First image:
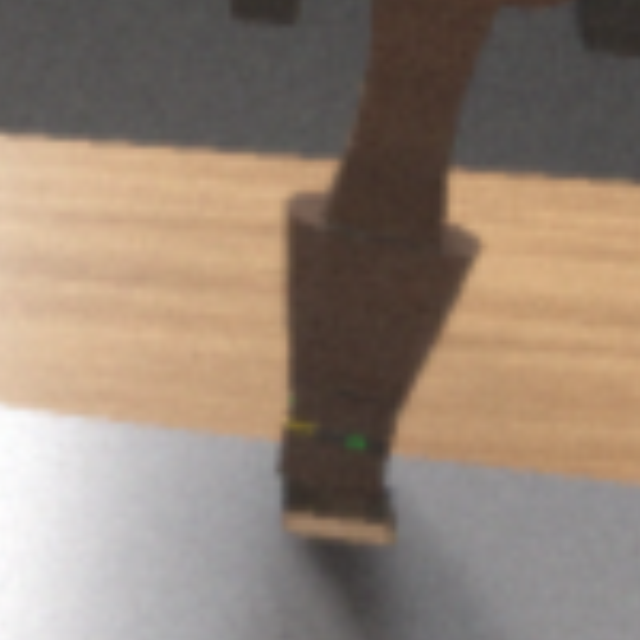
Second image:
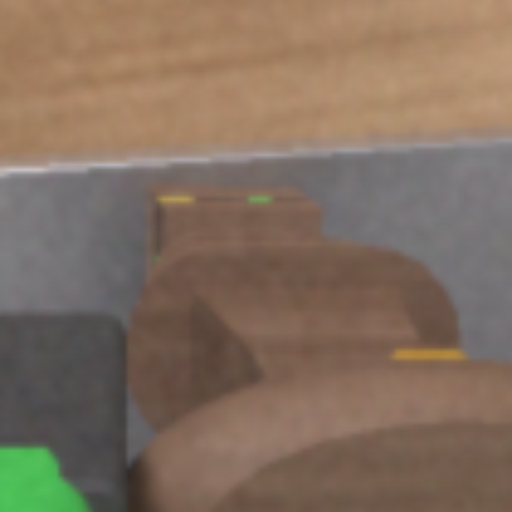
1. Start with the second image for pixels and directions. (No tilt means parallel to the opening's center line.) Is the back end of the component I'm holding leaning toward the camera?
Yes.
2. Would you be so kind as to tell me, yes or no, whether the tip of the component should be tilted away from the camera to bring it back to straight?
No
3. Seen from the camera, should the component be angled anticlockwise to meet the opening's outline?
Yes
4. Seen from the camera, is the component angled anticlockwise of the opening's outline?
No
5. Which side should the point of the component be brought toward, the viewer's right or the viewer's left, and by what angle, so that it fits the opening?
The viewer's right, 6°
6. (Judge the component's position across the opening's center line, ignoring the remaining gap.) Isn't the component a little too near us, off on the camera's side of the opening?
Yes
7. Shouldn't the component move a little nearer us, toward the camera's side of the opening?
No
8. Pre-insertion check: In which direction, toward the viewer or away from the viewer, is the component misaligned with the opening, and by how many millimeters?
Toward the viewer, 7.7 mm
